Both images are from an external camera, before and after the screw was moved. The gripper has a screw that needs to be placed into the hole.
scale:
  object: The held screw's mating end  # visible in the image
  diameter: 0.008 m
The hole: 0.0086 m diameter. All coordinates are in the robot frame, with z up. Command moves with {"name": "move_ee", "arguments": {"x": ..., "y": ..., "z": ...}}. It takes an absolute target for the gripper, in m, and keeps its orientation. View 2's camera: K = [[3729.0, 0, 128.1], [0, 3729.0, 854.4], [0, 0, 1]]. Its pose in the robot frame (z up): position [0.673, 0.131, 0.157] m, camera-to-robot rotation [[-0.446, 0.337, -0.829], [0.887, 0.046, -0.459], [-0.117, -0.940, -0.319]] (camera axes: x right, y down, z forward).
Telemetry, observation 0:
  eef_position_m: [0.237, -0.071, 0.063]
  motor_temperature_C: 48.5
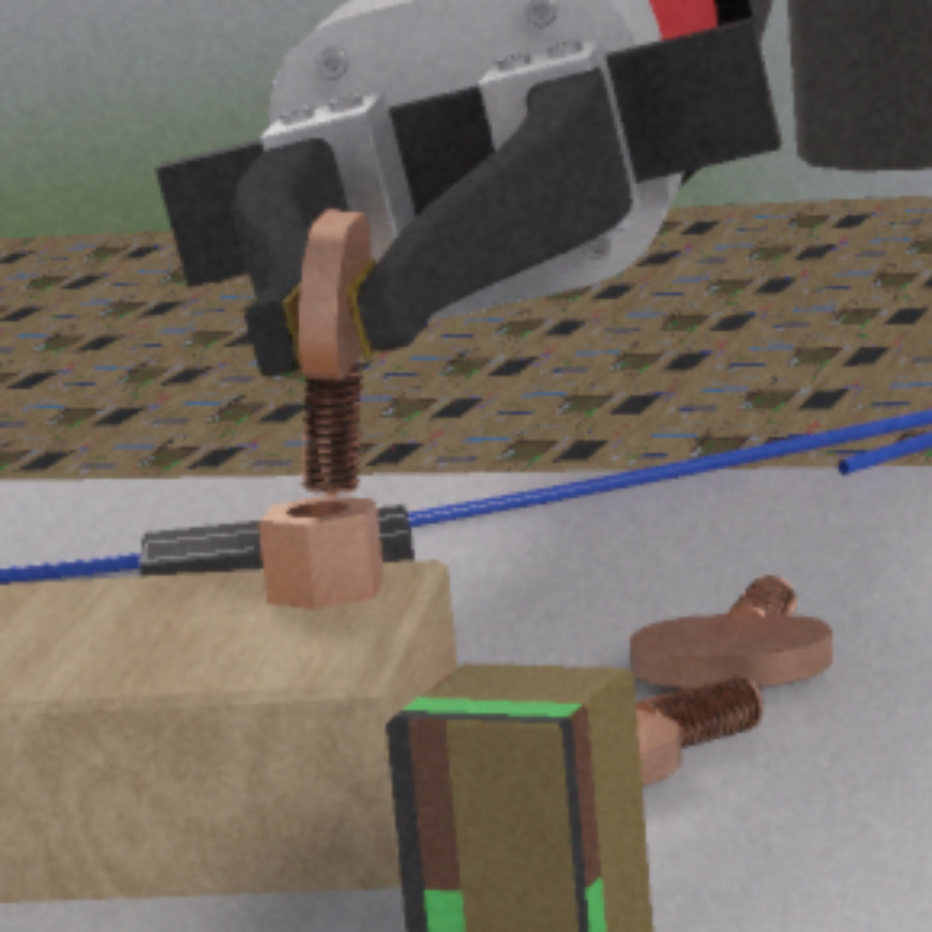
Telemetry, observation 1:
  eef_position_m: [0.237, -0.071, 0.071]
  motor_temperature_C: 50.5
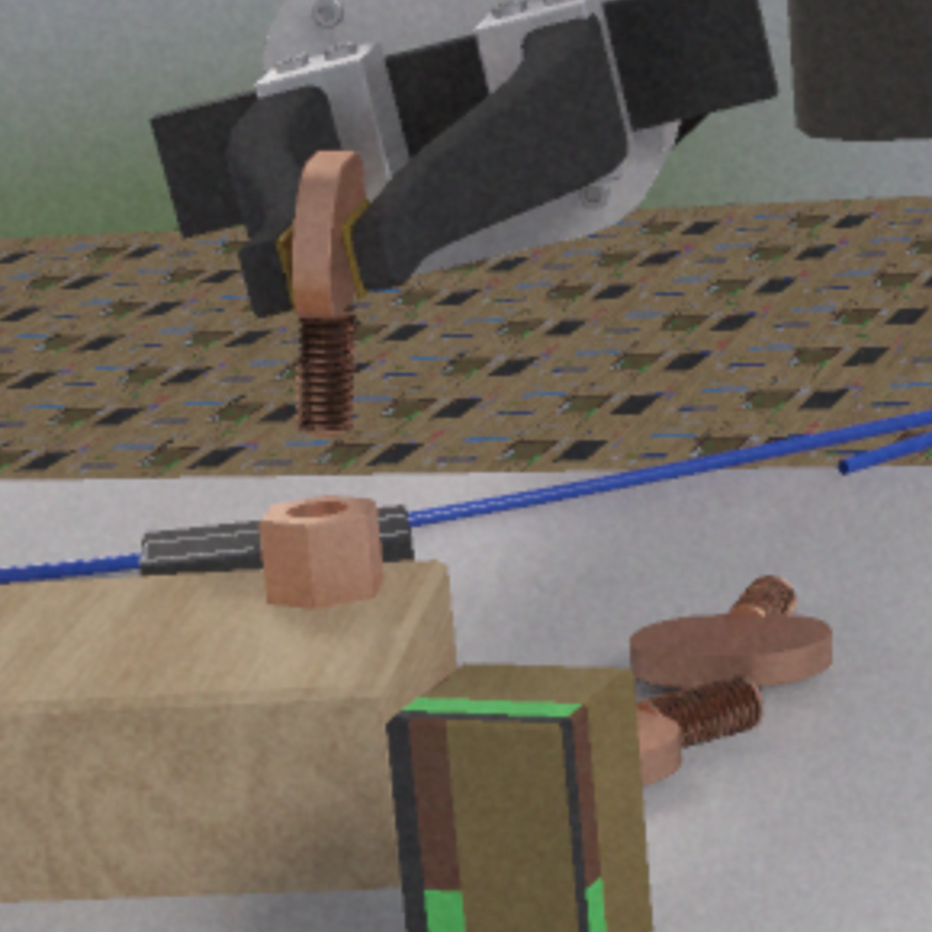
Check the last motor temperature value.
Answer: 50.5 C
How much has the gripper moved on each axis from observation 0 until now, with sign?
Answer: [0.000, 0.000, 0.008]
